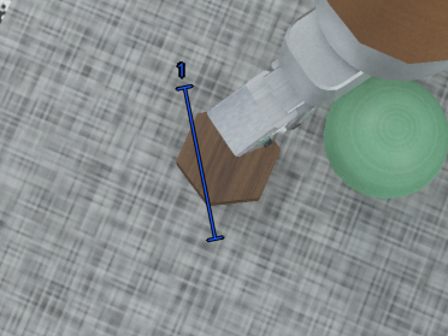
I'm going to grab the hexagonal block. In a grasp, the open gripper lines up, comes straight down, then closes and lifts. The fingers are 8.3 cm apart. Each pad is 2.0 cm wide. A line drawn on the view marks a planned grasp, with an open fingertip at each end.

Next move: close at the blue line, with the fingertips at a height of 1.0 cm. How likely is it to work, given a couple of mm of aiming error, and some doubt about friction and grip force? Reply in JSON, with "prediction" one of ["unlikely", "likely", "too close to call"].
{"prediction": "likely"}
